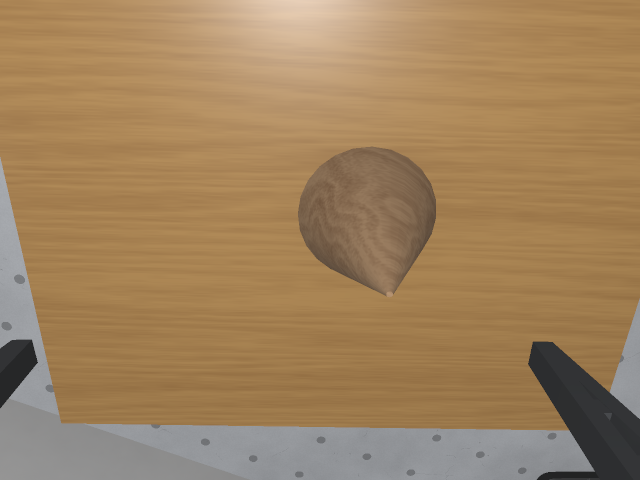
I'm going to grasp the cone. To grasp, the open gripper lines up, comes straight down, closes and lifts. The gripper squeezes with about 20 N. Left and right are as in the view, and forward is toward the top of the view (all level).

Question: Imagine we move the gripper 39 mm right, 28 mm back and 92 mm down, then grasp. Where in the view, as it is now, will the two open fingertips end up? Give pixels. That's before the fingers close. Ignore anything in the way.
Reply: [267, 270] and [521, 272]

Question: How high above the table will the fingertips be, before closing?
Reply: 62 mm

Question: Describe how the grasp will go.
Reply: It's held firmly, and lifts cleanly.
